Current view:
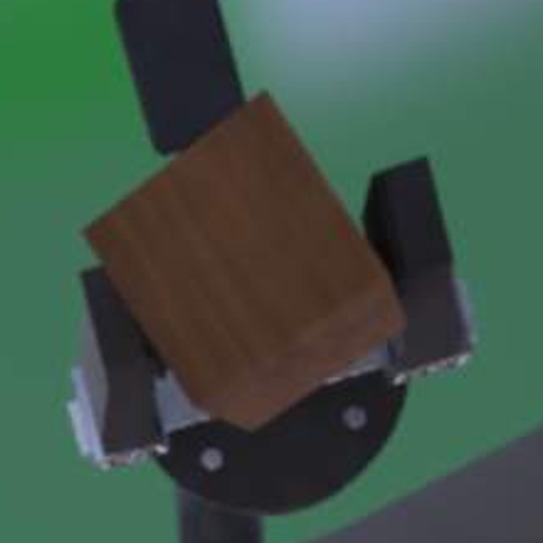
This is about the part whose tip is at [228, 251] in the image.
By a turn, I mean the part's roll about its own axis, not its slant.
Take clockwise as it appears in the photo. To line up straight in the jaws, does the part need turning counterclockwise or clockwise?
clockwise

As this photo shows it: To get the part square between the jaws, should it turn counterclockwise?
no
